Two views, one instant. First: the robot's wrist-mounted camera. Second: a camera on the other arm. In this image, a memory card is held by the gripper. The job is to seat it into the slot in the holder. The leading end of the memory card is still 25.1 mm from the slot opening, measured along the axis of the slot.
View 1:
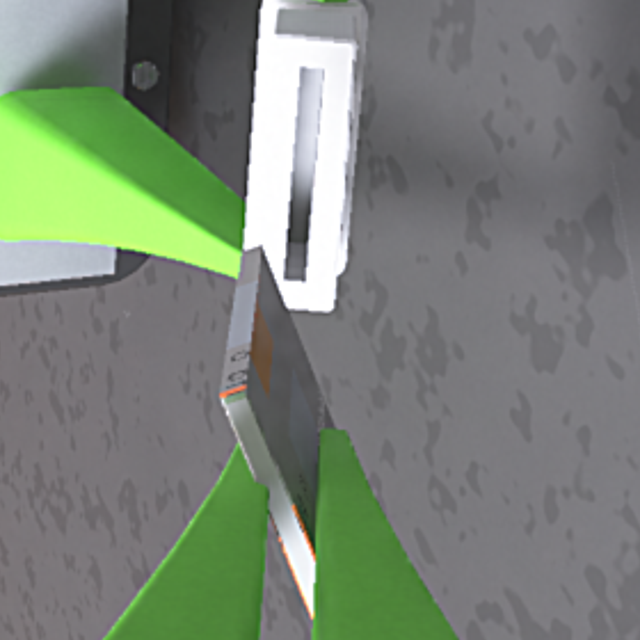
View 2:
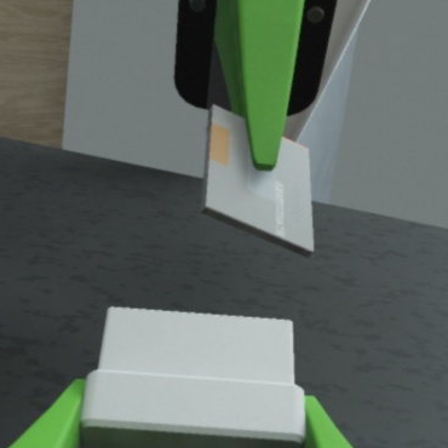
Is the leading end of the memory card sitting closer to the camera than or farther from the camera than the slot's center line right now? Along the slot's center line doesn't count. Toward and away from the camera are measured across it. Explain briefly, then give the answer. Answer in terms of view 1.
View 1: leading end at (296, 356), slot at (303, 177)
View 2: leading end at (258, 233), slot at (198, 329)
Let g be the gap along the axis, d the offset away from view 1's camera, and s the offset to the right in view 1
s ≈ 0.1 mm
In view 1 it looks 17.3 mm out along the axis: 0.3 g + 0.95 d = 17.3
In view 2 it looks 19.1 mm out along the axis: 0.78 g - 0.03 d - 0.63 s = 19.1
Solving: g = 25.0 mm, d = 10.3 mm
Answer: Farther
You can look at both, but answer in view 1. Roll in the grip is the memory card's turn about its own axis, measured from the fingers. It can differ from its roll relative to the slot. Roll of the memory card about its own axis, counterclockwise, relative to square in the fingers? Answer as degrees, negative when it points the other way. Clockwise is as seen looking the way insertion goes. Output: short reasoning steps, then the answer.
Across its leading end, its midline runs from (285, 359) to (306, 353)
Square in the fingers, that would run from (285, 355) to (306, 357)
So it's rolled about 24° counterclockwise
Answer: +24
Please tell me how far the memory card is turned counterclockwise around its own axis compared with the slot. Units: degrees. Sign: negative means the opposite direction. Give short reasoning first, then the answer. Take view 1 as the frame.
Across its leading end, its midline runs from (285, 359) to (306, 353)
Matched to the slot, that would run from (285, 355) to (306, 357)
So it's rolled about 25° counterclockwise
Answer: +25
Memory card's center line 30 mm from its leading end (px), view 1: (288, 512)
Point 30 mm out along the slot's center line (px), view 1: (298, 276)
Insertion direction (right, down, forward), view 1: [0.02, -0.31, 0.95]
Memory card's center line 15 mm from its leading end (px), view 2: (258, 181)
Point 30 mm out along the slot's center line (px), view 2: (206, 209)
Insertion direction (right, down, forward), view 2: [-0.05, 0.73, -0.68]
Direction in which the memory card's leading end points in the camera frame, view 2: [-0.05, 0.73, -0.68]
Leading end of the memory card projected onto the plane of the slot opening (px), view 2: (257, 335)
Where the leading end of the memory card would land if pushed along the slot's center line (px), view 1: (300, 264)
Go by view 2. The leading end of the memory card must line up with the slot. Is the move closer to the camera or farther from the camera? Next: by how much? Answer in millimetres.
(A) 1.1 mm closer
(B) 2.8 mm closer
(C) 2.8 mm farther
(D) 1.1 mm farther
A
